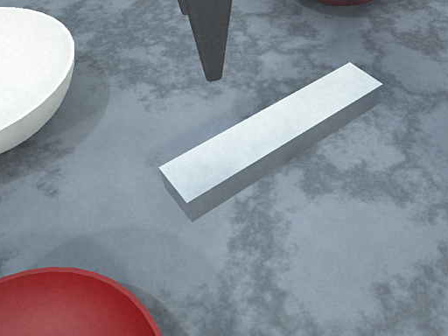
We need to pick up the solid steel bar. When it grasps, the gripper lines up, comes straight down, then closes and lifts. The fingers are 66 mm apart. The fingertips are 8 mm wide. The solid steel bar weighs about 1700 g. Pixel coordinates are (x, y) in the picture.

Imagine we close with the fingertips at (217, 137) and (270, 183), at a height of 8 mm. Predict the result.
It swings in the fingers, since they grip too far from its center of mass.
